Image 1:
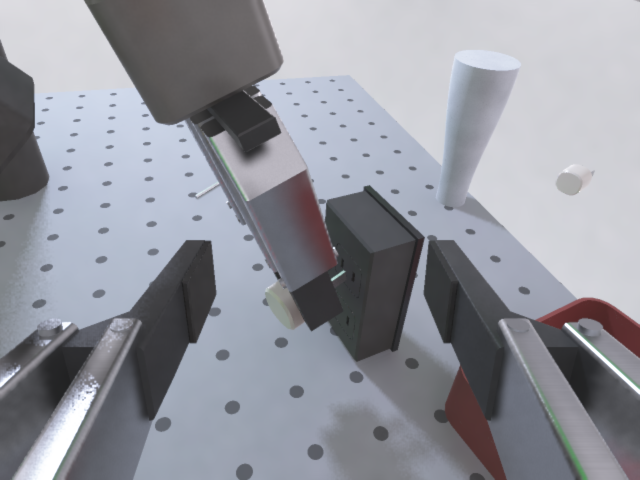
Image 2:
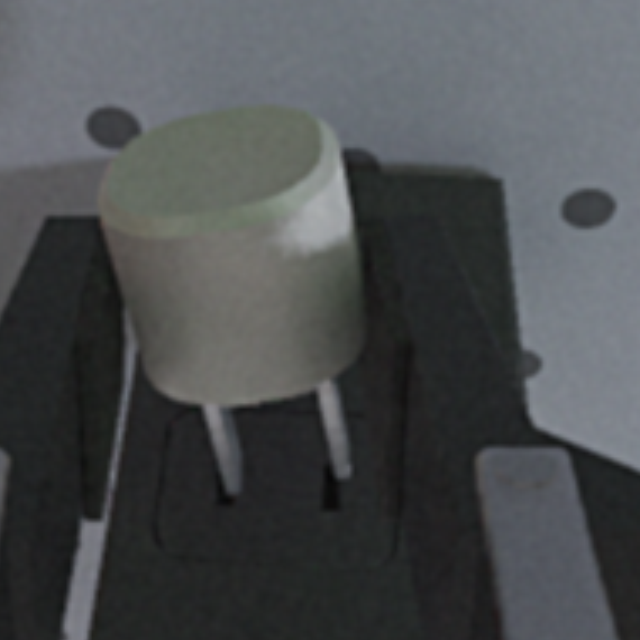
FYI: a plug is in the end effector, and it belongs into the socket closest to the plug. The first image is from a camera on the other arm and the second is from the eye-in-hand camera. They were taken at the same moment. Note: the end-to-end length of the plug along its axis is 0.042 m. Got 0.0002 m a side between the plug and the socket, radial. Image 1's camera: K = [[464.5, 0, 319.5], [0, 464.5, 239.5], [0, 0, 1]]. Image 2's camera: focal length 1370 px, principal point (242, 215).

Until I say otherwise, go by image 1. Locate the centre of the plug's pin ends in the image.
(338, 269)
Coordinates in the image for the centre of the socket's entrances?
(347, 270)
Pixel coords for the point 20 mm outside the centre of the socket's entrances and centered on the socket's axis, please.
(315, 280)
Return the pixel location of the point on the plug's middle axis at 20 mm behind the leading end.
(310, 288)
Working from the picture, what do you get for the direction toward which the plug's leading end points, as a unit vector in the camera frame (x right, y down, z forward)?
[0.77, -0.49, 0.40]
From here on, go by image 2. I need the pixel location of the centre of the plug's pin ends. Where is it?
(289, 469)
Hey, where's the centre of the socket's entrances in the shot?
(277, 483)
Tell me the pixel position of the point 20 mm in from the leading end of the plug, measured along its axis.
(256, 331)
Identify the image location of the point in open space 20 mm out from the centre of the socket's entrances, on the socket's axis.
(281, 372)
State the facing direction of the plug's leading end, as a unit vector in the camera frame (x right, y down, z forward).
[0.19, 0.84, 0.50]
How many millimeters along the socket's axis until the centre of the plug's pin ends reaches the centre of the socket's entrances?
5.5 mm
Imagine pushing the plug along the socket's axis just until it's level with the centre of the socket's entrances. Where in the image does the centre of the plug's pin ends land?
(287, 497)
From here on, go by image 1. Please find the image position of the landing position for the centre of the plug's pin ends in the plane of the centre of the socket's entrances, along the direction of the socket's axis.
(346, 266)
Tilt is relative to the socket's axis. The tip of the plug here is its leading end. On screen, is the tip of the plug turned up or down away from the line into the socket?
up
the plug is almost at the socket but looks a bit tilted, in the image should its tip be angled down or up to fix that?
its tip should be angled down.
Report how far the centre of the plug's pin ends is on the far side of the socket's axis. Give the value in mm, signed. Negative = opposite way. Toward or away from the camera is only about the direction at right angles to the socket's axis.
-0.6
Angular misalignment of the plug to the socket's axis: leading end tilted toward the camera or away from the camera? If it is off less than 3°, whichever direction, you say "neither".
neither
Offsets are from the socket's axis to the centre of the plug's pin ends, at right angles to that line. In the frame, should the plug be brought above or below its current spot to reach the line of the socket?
Below
